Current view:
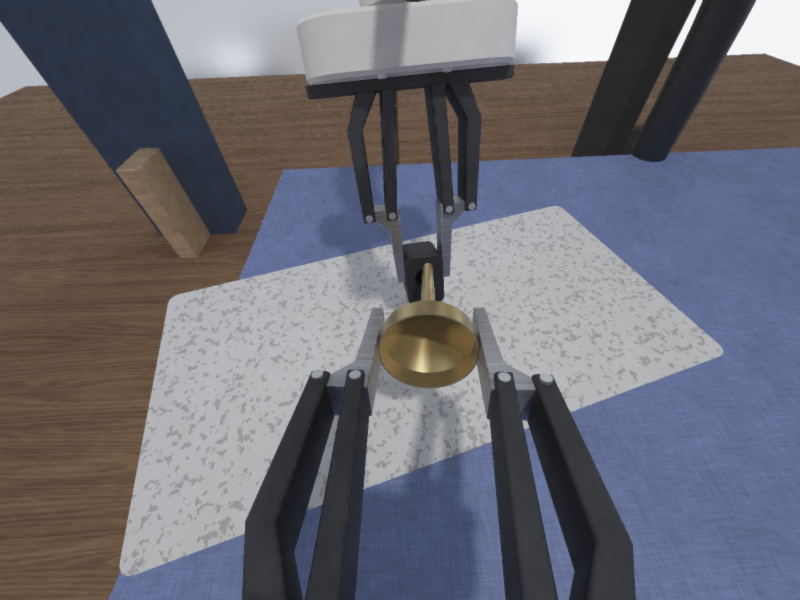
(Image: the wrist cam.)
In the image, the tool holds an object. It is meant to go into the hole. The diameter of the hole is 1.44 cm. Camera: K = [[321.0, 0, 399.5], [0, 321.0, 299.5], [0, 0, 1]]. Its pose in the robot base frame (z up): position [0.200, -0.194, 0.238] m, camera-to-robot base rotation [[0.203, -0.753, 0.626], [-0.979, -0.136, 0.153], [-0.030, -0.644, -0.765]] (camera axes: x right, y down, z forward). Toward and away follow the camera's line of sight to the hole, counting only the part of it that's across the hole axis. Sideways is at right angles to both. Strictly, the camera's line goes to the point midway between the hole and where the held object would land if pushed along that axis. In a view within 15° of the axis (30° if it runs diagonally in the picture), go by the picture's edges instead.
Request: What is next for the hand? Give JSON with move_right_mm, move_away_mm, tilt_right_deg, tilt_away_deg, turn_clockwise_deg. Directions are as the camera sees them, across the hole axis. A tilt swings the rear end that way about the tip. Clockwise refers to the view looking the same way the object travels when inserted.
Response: {"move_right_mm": -4.8, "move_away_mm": 9.4, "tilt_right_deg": 12, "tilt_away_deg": -3, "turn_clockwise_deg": 0}
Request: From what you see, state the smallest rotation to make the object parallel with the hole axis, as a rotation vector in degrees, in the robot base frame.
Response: [2, 7, 9]
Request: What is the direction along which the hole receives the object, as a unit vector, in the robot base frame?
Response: [0.87, 0.29, -0.39]
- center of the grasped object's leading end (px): (427, 267)
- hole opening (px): (425, 278)
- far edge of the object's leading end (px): (429, 271)
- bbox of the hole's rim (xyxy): [415, 269, 434, 287]
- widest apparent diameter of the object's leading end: 10 px
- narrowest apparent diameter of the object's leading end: 9 px
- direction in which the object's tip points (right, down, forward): [0.07, -0.55, 0.83]
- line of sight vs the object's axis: 28°
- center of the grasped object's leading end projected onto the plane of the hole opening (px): (426, 264)
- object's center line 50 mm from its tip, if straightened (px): (443, 300)
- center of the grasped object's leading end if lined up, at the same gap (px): (426, 281)
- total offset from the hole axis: 11 mm
